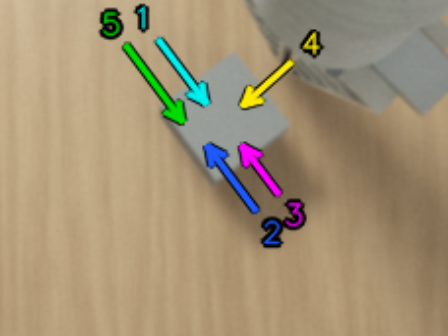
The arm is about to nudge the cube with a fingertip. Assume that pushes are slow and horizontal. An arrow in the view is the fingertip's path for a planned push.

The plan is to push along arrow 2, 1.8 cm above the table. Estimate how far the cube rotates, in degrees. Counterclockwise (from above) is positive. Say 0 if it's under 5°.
-27

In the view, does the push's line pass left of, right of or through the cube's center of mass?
Left of it

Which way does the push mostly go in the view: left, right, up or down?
up
